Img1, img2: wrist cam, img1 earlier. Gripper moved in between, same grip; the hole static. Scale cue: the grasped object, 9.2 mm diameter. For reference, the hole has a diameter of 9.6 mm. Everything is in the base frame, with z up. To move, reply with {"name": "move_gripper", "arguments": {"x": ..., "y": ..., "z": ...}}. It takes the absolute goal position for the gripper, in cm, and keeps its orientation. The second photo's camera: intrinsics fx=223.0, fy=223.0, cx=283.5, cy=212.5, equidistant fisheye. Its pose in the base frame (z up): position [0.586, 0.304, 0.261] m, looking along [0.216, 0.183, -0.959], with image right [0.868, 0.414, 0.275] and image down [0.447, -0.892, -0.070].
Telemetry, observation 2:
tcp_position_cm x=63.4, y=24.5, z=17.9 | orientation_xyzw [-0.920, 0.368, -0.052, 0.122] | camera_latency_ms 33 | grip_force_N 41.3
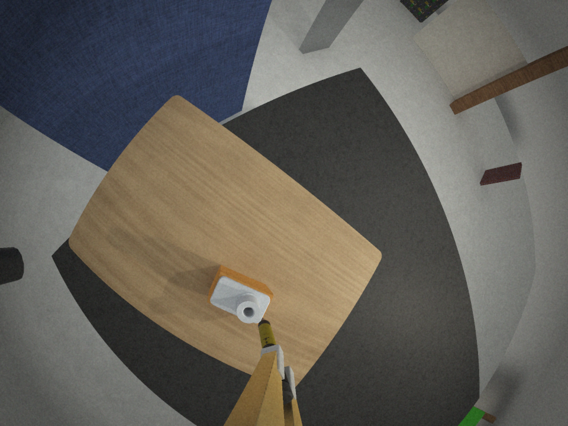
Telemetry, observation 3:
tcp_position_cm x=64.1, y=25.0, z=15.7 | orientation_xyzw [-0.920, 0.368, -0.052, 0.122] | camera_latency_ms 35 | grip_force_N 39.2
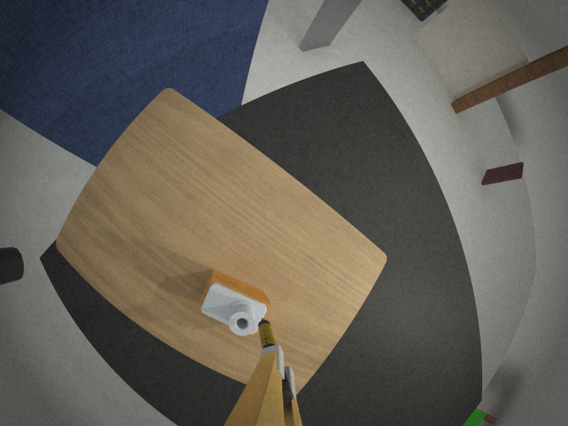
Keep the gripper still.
{"name": "move_gripper", "arguments": {"x": 64.1, "y": 25.0, "z": 15.7}}
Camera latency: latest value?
35 ms
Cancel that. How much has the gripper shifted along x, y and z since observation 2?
x=0.7, y=0.5, z=-2.2
